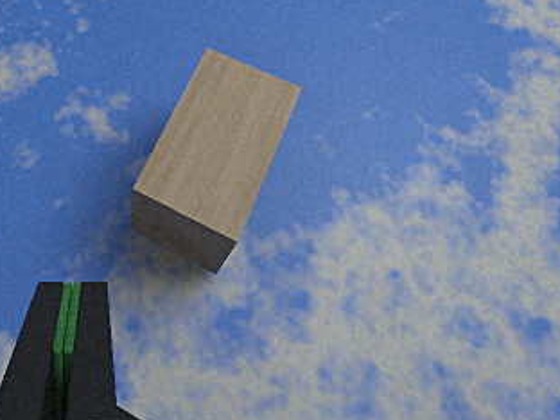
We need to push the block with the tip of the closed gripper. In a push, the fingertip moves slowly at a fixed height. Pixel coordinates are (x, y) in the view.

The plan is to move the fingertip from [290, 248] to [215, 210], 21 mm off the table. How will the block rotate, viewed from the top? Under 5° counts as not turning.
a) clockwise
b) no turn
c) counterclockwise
a

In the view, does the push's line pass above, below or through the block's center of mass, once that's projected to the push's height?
Below it

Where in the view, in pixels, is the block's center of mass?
[211, 162]
